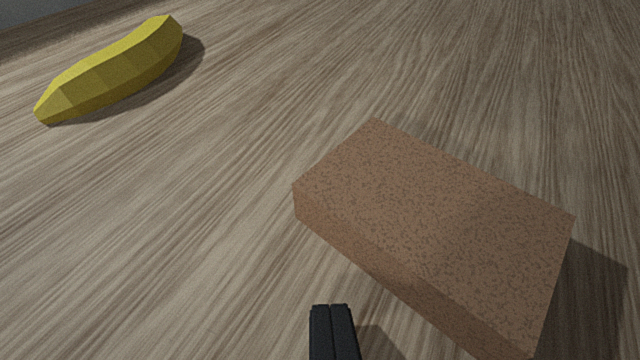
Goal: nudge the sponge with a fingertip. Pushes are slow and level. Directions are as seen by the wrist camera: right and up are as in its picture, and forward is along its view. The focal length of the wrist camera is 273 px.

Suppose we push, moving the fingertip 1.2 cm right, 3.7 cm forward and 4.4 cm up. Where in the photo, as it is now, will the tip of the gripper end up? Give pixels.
[350, 200]

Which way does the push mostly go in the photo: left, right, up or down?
up

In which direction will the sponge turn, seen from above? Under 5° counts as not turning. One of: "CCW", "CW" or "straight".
CW
